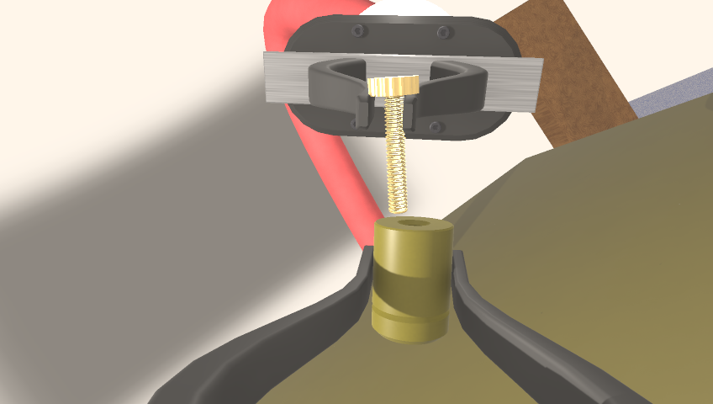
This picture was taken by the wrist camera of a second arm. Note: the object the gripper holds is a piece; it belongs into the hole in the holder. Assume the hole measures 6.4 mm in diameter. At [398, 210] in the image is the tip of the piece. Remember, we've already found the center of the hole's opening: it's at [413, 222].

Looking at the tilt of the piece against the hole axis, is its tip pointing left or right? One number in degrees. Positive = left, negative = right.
-4
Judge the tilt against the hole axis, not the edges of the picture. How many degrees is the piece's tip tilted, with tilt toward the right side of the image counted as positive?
4°
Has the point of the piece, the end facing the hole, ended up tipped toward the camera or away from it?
Away from it
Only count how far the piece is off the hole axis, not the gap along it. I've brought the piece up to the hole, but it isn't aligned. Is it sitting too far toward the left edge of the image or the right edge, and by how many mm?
The left edge, 4 mm
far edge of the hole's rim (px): [413, 220]
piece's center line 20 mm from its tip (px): [395, 132]
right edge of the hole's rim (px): [426, 223]
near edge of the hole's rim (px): [414, 224]
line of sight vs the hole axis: 80°
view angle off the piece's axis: 72°
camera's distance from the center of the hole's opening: 11.0 cm
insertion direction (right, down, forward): [-0.02, 0.99, 0.14]
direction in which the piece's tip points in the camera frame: [0.06, 0.95, 0.30]
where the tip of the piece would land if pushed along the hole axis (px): [397, 222]
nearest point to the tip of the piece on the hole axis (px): [414, 211]
